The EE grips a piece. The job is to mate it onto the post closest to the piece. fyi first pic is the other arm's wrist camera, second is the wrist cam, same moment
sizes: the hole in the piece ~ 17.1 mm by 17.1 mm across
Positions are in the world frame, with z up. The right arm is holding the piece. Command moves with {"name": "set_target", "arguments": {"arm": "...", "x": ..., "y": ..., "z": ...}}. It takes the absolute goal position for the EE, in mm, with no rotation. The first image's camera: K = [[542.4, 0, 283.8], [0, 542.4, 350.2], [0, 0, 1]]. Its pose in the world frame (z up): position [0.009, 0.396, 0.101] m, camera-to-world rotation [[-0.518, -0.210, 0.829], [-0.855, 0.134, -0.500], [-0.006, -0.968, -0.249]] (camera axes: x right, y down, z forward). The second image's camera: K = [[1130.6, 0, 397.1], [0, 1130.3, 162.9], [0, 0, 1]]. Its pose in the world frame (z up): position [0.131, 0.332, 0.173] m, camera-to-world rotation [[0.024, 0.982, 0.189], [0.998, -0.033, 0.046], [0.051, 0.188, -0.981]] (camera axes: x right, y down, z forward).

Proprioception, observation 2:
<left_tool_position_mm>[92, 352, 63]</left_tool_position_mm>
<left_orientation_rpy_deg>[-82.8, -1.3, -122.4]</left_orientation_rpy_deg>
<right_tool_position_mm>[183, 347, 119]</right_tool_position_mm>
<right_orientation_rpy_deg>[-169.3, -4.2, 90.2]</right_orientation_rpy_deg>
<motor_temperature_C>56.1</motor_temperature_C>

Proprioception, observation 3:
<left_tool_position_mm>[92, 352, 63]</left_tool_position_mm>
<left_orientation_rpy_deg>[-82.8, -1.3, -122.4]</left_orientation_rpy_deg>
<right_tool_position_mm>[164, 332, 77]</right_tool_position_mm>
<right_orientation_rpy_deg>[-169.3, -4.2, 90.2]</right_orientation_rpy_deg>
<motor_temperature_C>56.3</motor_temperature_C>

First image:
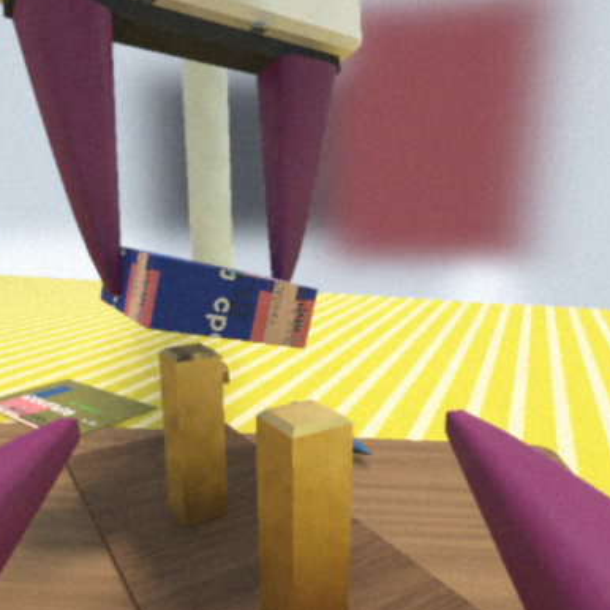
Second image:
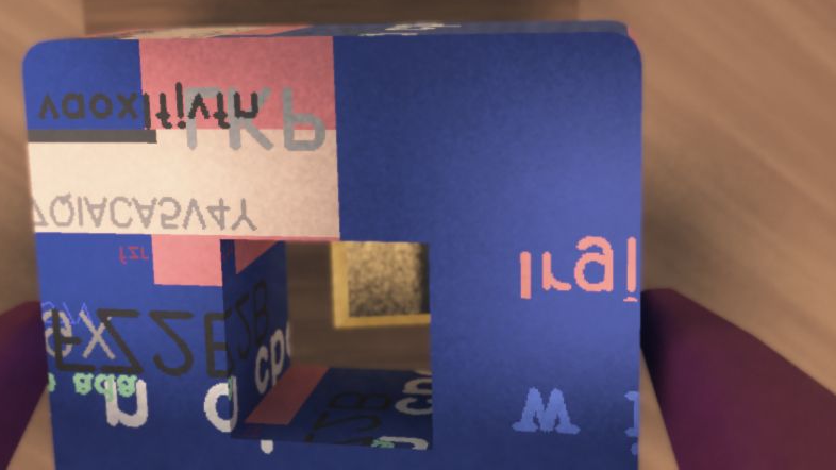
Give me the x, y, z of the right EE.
[164, 332, 77]

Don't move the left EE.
{"name": "set_target", "arguments": {"arm": "left", "x": 92, "y": 352, "z": 63}}

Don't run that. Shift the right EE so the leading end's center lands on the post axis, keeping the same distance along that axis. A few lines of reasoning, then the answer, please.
Now at [164, 332, 77]
Move by [0, 3, 0]
x: 164 + 0 = 164
y: 332 + 3 = 335
z: 77 + 0 = 77
Answer: {"name": "set_target", "arguments": {"arm": "right", "x": 164, "y": 335, "z": 77}}
